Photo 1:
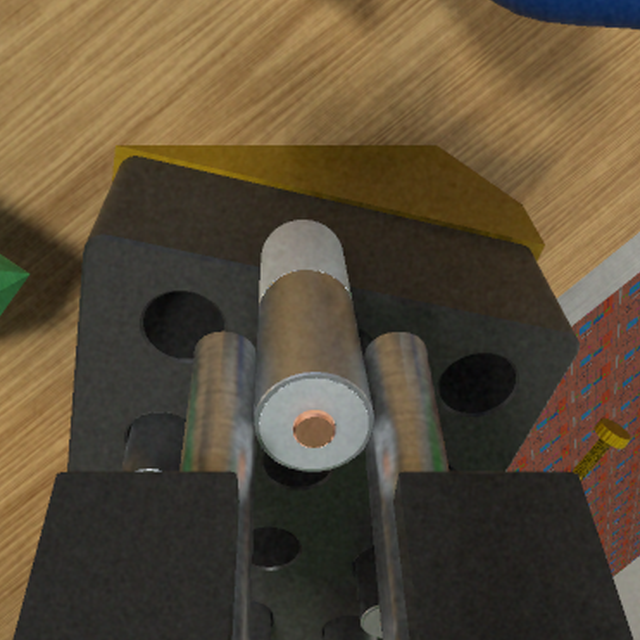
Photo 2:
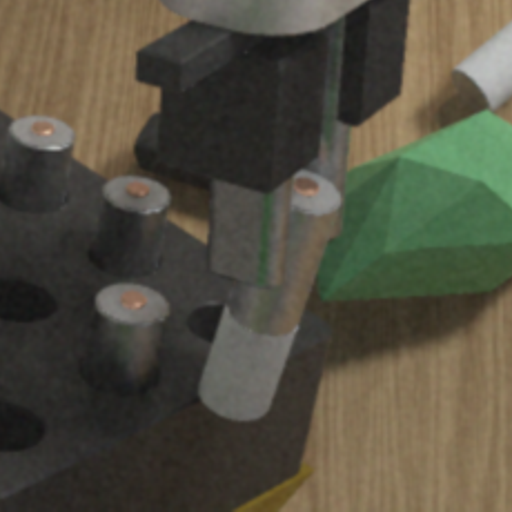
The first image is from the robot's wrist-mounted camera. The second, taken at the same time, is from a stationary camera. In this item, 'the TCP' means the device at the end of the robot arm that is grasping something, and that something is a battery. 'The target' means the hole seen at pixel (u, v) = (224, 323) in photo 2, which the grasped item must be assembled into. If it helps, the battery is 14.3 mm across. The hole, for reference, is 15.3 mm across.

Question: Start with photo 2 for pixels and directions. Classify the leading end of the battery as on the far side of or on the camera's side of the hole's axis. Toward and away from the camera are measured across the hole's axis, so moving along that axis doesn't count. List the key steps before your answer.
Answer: Photo 2: leading end at (233, 397), hole at (224, 323)
Photo 1: leading end at (302, 258), hole at (183, 328)
Let g be the gap along the axis, d the offset away from photo 2's camera, and s the offset to the right in photo 2
s ≈ 5.0 mm
In photo 2 it looks -13.6 mm out along the axis: 0.84 g + 0.54 d = -13.6
In photo 1 it looks 17.8 mm across the axis (right is positive): -0.8 d - 0.61 s = 17.8
Solving: g = 0.6 mm, d = -26.1 mm
So: Camera's side
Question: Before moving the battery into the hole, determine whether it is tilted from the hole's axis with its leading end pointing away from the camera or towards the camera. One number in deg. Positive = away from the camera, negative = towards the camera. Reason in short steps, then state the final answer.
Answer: Leading end at (233, 397)
50 mm back along its center line: (305, 189)
If it were straight, that would be at (281, 176)
The difference has a component of 6.6 px towards the camera
At about 2.63 px/mm, that's 6.6 / 2.63 = 2.5 mm
Its back end leans asin(2.5 / 50) = 3° that way, so its leading end points away from the camera
So: 3
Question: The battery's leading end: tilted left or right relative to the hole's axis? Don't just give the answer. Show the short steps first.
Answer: Leading end at (233, 397)
50 mm back along its center line: (305, 189)
If it were straight, that would be at (281, 176)
The difference has a component of 25.6 px right
At about 5.36 px/mm, that's 25.6 / 5.36 = 4.8 mm
Its back end leans asin(4.8 / 50) = 6° that way, so its leading end points left
So: Left
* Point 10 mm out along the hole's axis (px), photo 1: (177, 360)
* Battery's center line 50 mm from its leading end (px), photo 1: (313, 426)
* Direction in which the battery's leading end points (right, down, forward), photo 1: [-0.01, -0.55, 0.83]
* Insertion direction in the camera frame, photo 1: [0.00, -0.64, 0.77]
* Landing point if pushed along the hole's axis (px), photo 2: (233, 400)
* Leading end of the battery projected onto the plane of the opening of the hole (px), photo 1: (302, 256)
